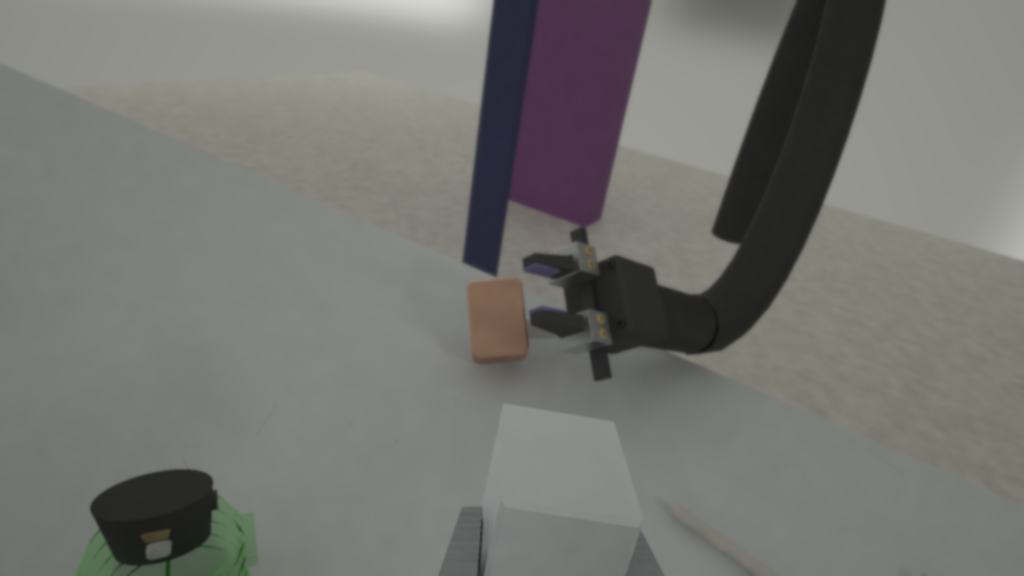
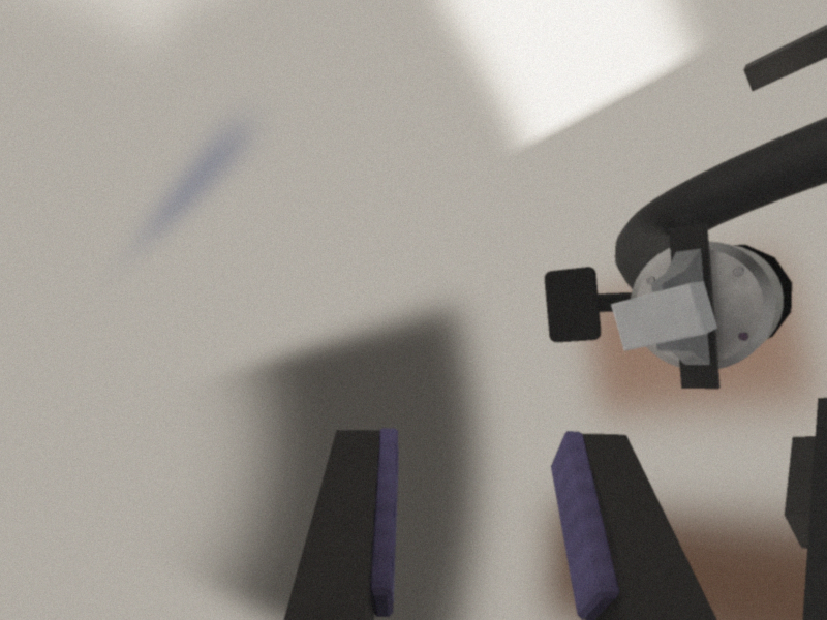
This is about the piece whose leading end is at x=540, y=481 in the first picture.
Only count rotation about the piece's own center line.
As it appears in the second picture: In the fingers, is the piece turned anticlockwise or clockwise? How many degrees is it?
11 deg anticlockwise
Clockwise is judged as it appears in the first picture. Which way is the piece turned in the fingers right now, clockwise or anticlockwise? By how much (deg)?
11 deg clockwise
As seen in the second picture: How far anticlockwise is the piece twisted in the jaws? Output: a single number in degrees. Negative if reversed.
11
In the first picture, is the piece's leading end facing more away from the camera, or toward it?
away
